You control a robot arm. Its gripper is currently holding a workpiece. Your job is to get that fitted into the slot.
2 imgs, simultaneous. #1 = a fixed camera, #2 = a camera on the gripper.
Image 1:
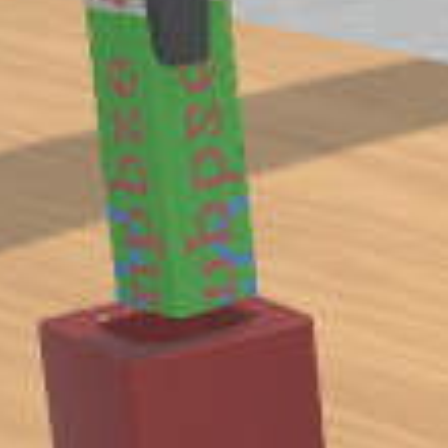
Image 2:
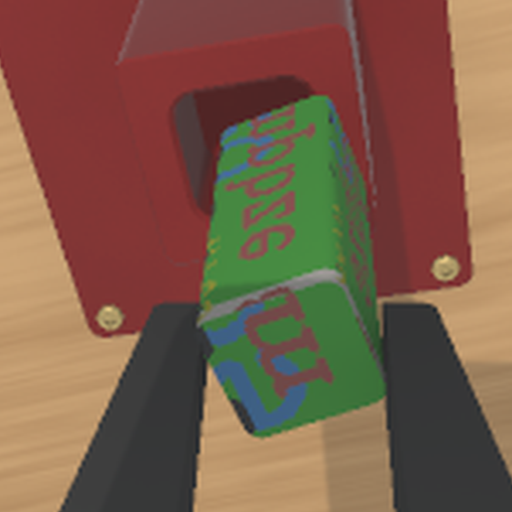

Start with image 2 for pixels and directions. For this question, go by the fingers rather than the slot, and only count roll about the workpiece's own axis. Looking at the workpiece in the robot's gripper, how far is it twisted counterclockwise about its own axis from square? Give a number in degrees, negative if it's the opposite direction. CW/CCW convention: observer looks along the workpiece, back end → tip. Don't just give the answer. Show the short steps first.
Across its tip, its midline runs from [240, 183] to [349, 143]
Square in the fingers, that would run from [235, 163] to [352, 163]
So it's rolled about 22° counterclockwise
Answer: +22

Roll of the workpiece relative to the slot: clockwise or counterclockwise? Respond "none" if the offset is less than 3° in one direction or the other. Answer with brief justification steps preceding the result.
Across its tip, its midline runs from [240, 183] to [349, 143]
Matched to the slot, that would run from [236, 172] to [351, 154]
So it's rolled about 12° counterclockwise
Answer: Counterclockwise

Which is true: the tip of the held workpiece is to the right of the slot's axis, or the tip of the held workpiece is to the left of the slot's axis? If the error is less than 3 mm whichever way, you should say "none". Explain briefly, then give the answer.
Tip at [294, 163], slot at [251, 153]
Gap along the axis ≈ 4.6 mm
Pushed straight in, it lands at [294, 148]
Its miss has a component of 42.5 px right
Scale that way ≈ 7.34 px/mm
Offset = 42.5 / 7.34 = 5.8 mm
Answer: Right

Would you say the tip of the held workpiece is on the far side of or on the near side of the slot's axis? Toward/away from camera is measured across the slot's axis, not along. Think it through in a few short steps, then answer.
Image 2: tip at [294, 163], slot at [251, 153]
Image 1: tip at [187, 297], slot at [173, 319]
Let g be the gap along the axis, d the offset away from image 2's camera, and s the offset to the right in image 2
s ≈ 5.8 mm
In image 2 it looks 0.8 mm out along the axis: 0.43 g + 0.9 d - 0.04 s = 0.8
In image 1 it looks 2.9 mm out along the axis: 0.96 g - 0.06 d - 0.27 s = 2.9
Solving: g = 4.6 mm, d = -1.0 mm
Answer: Near side

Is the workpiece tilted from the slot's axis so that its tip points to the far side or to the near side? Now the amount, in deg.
0°

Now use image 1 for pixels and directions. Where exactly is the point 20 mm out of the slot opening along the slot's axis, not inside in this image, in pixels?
[159, 186]

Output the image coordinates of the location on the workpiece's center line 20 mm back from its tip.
[173, 162]

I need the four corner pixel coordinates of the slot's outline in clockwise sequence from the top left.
[87, 320], [199, 293], [260, 318], [147, 346]

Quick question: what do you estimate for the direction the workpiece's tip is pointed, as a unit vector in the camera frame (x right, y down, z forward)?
[0.08, 0.93, 0.37]

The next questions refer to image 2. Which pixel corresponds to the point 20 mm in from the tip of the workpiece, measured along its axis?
[293, 237]

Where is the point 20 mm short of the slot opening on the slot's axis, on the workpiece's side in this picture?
[245, 224]

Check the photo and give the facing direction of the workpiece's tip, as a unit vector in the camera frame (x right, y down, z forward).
[0.00, -0.59, 0.81]

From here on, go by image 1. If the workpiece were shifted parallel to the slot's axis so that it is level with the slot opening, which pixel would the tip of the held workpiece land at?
[191, 327]

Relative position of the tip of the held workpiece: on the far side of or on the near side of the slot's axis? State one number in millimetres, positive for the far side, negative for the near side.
-5.4

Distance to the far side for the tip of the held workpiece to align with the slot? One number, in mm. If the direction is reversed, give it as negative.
+5.4
